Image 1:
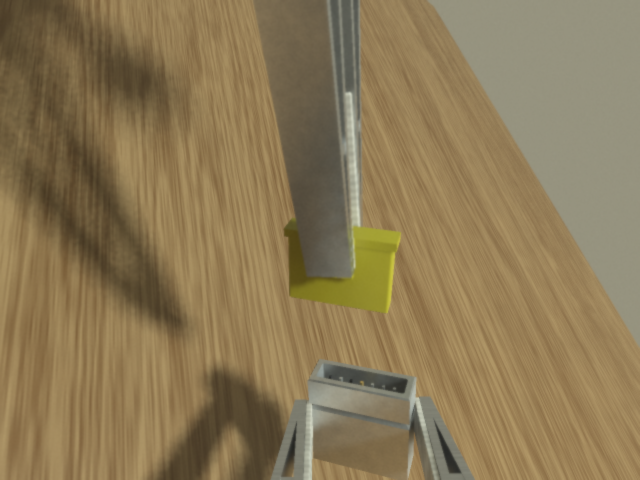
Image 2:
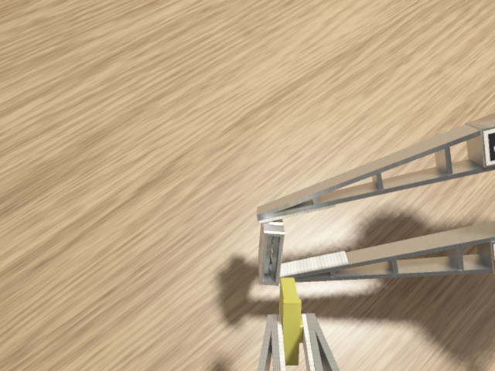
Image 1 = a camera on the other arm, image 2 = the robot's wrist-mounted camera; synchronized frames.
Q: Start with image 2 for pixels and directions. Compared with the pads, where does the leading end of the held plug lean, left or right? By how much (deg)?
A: left, 2°
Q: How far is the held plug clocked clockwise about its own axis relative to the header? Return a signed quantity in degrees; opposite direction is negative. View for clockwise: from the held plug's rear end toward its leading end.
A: -4
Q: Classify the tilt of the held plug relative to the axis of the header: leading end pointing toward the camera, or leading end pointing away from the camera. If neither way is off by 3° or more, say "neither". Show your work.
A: If it were straight, the held plug would be seen about 37° from end-on
It's seen about 33° from end-on
Its rear end leans 37 - 33 = 4° toward the camera, so its leading end points away from the camera
So: away
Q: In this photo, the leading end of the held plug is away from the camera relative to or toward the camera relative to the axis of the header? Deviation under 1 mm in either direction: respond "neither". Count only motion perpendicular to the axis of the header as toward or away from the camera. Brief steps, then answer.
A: Image 2: leading end at [286, 304], header at [271, 259]
Image 1: leading end at [339, 299], header at [361, 377]
Let g be the gap along the axis, d the offset away from image 2's camera, and s the offset to the right in image 2
s ≈ 4.0 mm
In image 2 it looks 17.8 mm out along the axis: 0.51 g + 0.86 d - 0.02 s = 17.8
In image 1 it looks 18.2 mm out along the axis: 0.75 g + 0.06 d - 0.66 s = 18.2
Solving: g = 27.4 mm, d = 4.5 mm
So: away
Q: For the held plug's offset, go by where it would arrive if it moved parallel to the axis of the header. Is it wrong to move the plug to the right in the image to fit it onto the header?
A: Yes
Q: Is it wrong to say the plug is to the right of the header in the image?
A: No
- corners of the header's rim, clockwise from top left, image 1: [322, 362], [408, 379], [404, 394], [315, 376]
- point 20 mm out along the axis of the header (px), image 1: [360, 316]
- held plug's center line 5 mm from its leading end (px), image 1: [340, 281]
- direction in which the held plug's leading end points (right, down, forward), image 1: [-0.01, 0.88, 0.47]
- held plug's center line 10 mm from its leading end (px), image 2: [288, 320]
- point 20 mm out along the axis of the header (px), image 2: [273, 285]
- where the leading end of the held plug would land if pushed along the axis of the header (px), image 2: [281, 267]
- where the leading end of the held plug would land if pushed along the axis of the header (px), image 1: [343, 387]
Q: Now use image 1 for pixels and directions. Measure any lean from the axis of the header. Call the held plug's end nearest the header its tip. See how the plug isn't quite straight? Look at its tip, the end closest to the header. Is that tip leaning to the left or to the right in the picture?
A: Left
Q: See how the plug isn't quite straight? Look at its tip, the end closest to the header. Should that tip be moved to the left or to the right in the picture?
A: Right
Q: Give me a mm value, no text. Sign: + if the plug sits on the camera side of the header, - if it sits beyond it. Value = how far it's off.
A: 3.5
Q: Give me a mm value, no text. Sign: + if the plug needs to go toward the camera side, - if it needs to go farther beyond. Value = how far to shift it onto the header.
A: -3.5
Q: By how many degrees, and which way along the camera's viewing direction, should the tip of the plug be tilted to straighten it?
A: 2° toward the camera
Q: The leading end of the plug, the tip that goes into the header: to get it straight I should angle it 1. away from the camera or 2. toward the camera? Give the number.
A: 2
